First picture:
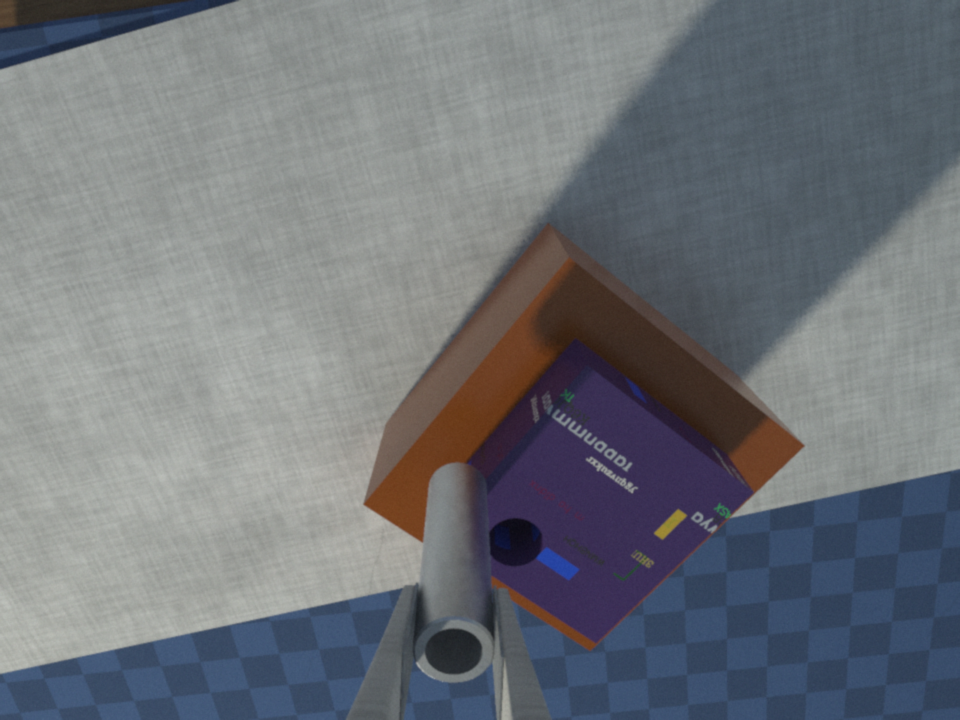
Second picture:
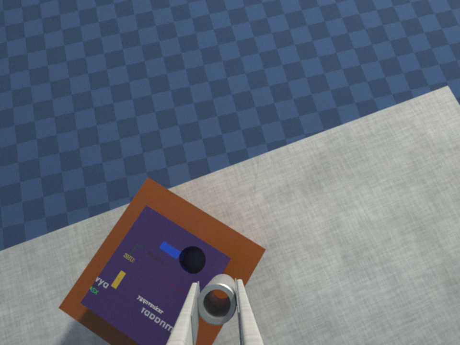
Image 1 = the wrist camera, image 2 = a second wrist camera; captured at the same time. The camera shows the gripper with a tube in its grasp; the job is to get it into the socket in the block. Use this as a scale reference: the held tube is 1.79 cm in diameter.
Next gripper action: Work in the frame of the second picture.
Move the tube 20 mm left and 18 mm up in the image. Then guide it straight in.
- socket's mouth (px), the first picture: (514, 542)
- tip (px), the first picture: (457, 488)
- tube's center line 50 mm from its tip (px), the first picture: (455, 593)
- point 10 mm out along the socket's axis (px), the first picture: (516, 561)
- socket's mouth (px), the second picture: (192, 260)
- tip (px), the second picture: (222, 288)
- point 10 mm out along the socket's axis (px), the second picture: (190, 260)
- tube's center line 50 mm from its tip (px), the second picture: (218, 298)
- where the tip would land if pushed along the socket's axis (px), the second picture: (222, 288)
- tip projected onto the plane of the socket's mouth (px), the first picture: (457, 487)

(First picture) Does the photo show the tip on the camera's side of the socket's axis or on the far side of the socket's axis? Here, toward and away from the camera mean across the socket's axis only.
camera's side

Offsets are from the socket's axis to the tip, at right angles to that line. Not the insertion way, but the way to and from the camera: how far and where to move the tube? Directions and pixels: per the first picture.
21 mm farther from the camera

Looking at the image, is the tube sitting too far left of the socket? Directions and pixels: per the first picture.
Yes

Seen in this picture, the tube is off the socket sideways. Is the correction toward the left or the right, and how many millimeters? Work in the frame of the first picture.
Toward the right, 18 mm

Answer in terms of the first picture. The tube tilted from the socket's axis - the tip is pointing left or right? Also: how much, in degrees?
left, 0.8°
